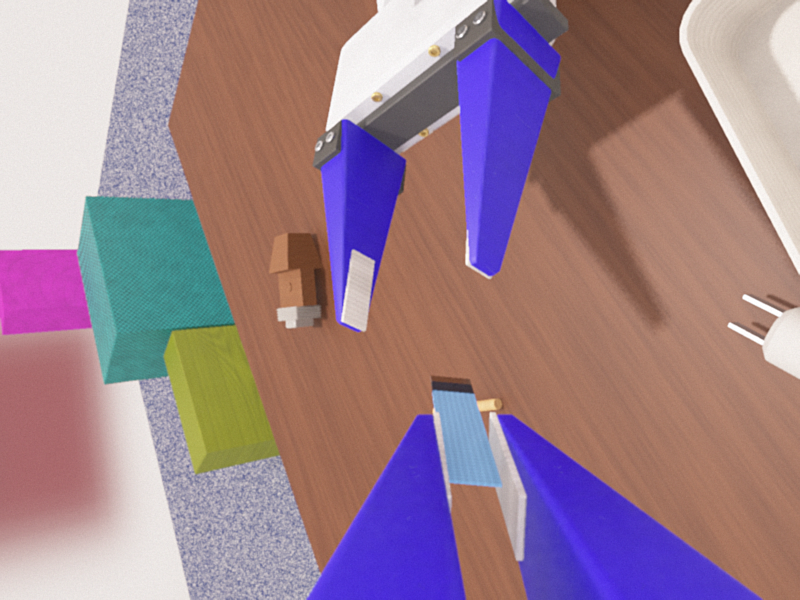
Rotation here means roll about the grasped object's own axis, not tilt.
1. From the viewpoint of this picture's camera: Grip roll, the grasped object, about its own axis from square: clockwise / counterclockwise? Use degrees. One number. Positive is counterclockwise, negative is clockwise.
-6
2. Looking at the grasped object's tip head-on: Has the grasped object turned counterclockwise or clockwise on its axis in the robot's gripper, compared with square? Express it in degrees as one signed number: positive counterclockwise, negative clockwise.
6
